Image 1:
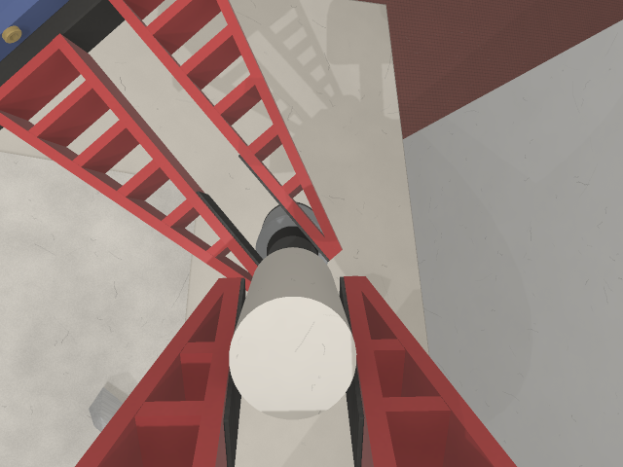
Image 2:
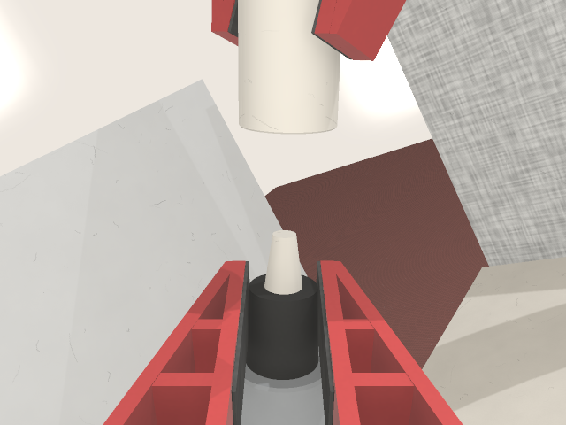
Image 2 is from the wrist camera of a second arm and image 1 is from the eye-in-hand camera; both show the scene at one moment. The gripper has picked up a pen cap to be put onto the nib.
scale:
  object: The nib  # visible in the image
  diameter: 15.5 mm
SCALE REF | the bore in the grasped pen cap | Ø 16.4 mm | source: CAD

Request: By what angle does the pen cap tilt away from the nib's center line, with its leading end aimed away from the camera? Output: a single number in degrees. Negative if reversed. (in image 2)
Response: 0
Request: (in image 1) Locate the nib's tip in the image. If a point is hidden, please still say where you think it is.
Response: (292, 269)
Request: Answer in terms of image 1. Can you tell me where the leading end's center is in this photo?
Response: (292, 288)
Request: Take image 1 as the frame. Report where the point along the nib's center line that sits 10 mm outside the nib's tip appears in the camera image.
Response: (292, 276)
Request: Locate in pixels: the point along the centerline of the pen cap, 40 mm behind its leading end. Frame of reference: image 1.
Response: (292, 342)
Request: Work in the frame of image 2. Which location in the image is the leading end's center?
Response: (287, 125)
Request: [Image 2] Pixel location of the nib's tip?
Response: (284, 234)
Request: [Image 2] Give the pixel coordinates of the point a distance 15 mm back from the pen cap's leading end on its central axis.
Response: (289, 41)
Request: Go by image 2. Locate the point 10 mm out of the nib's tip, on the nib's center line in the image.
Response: (285, 184)
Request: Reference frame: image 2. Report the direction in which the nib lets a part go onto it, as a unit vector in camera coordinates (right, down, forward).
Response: [-0.02, 0.95, 0.30]
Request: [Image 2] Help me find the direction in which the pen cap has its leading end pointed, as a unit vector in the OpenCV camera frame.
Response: [-0.02, 0.95, 0.30]
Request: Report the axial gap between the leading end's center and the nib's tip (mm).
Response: 21.2 mm
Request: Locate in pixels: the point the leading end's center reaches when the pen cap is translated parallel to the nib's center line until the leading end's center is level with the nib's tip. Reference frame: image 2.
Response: (285, 233)
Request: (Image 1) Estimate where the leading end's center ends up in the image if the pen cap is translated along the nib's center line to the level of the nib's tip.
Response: (292, 270)
